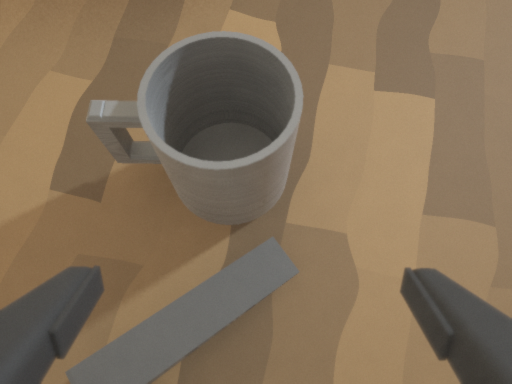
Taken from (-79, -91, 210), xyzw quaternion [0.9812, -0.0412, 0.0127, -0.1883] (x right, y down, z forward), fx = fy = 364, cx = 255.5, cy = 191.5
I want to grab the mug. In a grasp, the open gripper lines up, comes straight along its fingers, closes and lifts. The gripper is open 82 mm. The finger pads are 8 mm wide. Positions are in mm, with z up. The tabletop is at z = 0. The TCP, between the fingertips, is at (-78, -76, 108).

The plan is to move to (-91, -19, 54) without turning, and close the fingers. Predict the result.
It slips out as the fingers close.

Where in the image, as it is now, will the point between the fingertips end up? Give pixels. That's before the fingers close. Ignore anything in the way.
(214, 174)
